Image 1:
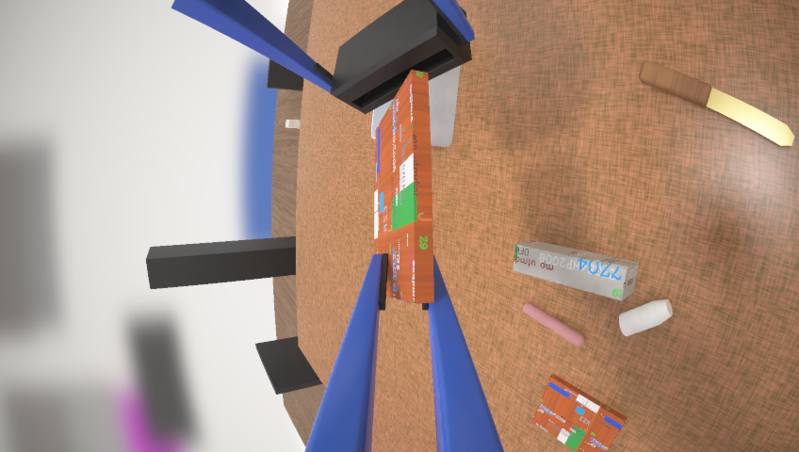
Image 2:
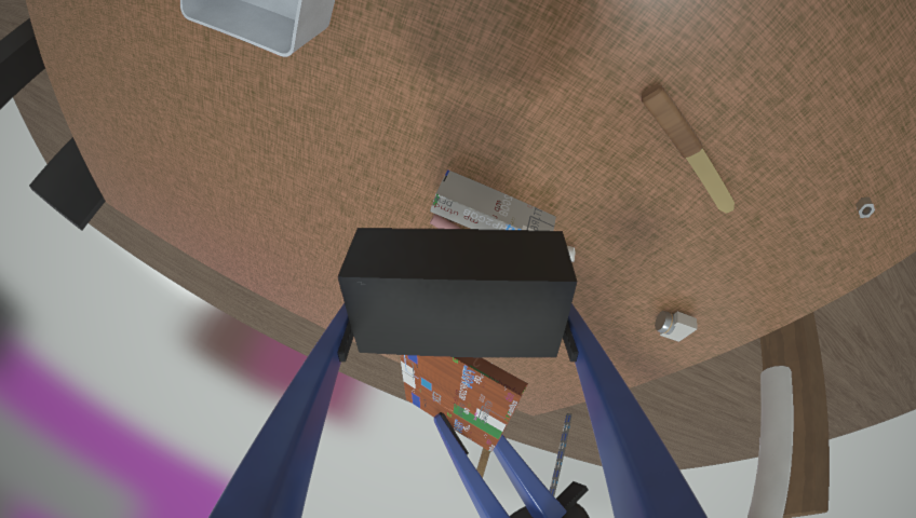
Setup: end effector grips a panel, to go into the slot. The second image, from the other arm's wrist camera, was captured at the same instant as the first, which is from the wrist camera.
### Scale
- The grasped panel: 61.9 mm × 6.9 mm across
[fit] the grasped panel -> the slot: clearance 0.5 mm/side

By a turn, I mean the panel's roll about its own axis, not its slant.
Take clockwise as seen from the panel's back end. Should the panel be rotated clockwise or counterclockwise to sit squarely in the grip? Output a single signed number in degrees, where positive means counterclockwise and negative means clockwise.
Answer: 17
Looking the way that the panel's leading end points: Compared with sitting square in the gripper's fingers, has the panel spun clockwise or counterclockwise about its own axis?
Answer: clockwise
